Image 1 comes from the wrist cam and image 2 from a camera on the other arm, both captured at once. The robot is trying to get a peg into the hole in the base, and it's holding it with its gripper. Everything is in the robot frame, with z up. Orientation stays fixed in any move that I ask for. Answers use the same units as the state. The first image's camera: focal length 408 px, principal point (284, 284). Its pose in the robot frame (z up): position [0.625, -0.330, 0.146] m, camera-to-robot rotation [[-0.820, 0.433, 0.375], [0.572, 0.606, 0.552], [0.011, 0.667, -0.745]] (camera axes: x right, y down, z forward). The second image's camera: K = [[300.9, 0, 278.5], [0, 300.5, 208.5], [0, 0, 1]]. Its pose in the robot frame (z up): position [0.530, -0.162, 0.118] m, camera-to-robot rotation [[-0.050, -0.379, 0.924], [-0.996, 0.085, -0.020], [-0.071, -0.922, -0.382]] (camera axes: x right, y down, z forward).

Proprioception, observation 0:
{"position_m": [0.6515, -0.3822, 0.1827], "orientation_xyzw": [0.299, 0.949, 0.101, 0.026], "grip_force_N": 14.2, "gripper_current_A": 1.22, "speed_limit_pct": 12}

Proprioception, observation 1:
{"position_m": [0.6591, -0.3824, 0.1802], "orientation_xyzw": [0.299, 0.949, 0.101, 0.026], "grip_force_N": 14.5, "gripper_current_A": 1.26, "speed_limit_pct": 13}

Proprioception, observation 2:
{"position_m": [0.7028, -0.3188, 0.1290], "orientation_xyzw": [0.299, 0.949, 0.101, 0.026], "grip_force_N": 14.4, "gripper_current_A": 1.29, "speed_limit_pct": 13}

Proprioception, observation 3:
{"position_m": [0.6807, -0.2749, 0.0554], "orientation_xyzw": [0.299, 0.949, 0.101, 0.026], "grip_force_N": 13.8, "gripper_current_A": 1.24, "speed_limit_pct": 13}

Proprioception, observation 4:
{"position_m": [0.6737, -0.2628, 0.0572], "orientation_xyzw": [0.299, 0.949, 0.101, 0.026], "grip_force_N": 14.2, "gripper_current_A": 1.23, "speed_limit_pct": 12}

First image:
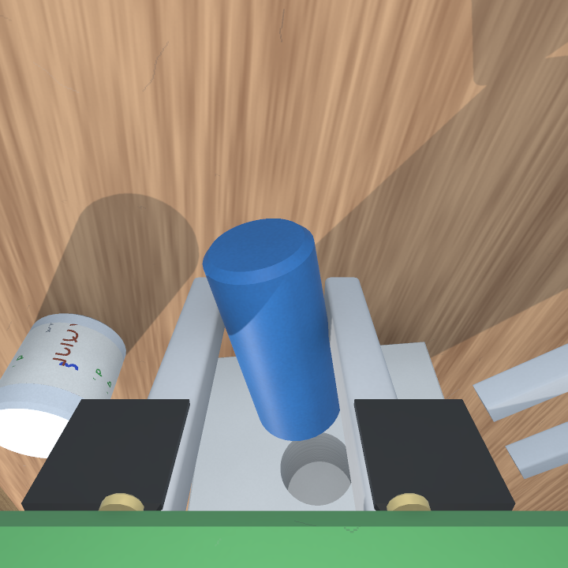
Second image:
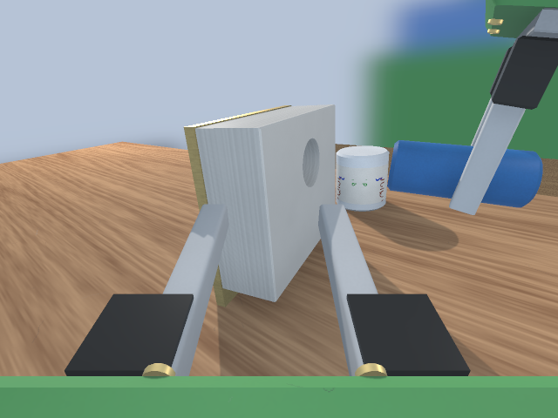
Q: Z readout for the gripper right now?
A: 0.0572 m

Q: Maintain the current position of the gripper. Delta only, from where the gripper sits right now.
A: [0.0000, 0.0000, 0.0000]
